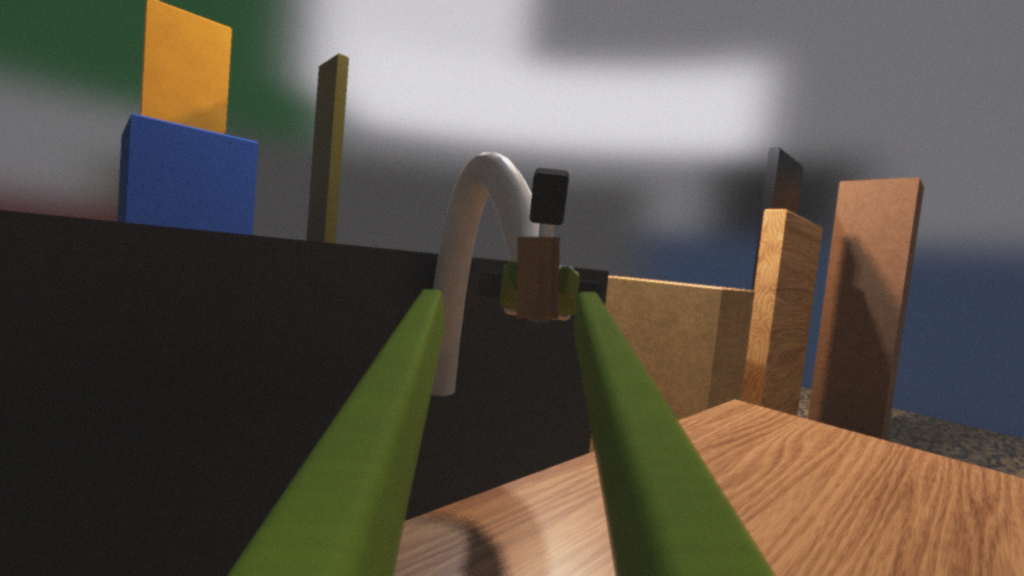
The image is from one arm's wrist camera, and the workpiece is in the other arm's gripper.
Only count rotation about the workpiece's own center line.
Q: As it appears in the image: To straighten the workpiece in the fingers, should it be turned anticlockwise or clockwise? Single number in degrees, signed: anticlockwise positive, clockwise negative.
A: -4.8
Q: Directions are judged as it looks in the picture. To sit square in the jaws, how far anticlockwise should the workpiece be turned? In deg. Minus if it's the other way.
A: -4.8
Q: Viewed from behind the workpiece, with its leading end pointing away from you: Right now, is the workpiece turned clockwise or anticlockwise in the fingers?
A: clockwise
